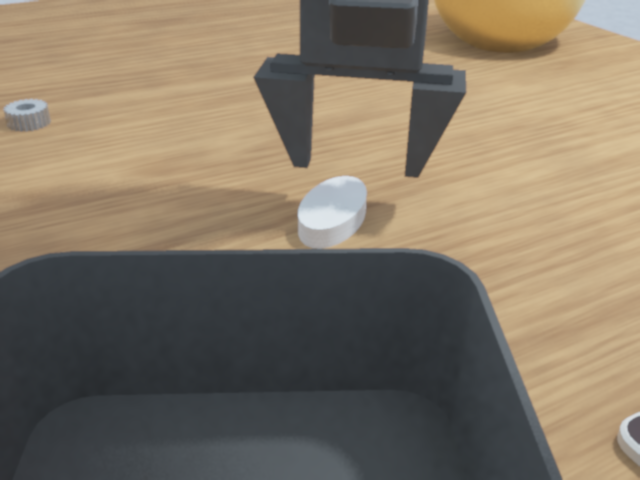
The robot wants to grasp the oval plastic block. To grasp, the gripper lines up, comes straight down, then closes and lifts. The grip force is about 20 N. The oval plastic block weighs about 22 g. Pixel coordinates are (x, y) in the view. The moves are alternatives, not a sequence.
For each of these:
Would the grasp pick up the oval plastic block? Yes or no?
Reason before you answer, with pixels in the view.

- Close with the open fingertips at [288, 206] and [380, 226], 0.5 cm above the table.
Way in: clear.
The fingers overlap it by 0.8 cm from their tips.
Width at the pads: 3.5 cm
Once gripped, the pads press on it head-on.
Weight: about 22 g
Center of mass: [333, 210], 0.4 cm horizontally from the middle of where it's gripped
The pads can hold that.
Answer: Yes

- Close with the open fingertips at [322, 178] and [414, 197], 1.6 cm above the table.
Way in: clear.
Between the pads: nothing. They close 0.3 cm short of it.
Answer: No

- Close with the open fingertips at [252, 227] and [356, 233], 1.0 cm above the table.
Way in: clear.
The fingers overlap it by 0.3 cm from their tips.
They meet a corner or a slope.
That's too steep for friction to hold.
Answer: No
